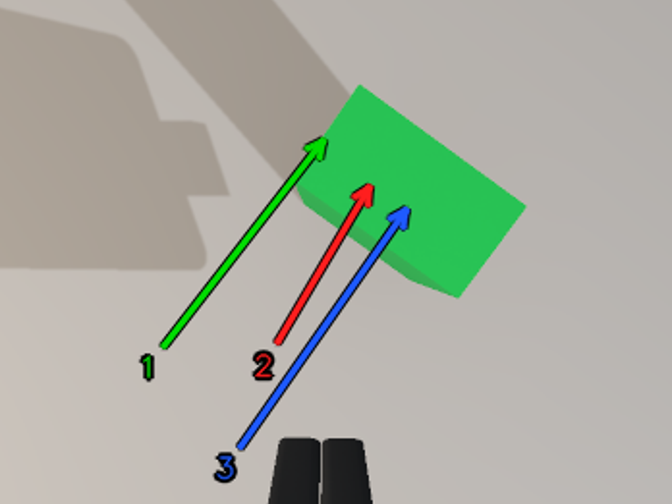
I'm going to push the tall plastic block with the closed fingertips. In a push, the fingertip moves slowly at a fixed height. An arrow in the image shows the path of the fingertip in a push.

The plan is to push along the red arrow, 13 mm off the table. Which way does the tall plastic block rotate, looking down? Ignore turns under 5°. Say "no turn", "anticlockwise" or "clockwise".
clockwise
